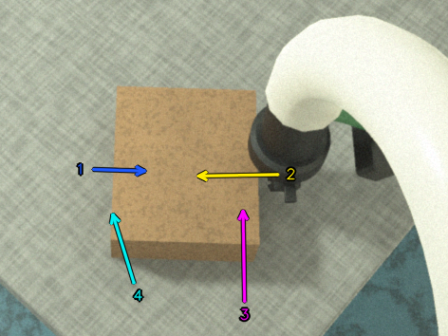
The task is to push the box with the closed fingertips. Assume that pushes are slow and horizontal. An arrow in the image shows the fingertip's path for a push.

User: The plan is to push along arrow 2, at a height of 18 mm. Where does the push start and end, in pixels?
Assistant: From (277, 174) to (198, 176)

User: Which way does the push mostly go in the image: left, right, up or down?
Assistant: left

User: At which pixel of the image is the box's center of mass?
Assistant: (184, 173)

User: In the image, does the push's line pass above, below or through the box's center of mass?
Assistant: Through it

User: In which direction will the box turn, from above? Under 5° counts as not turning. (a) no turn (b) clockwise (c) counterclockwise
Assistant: a
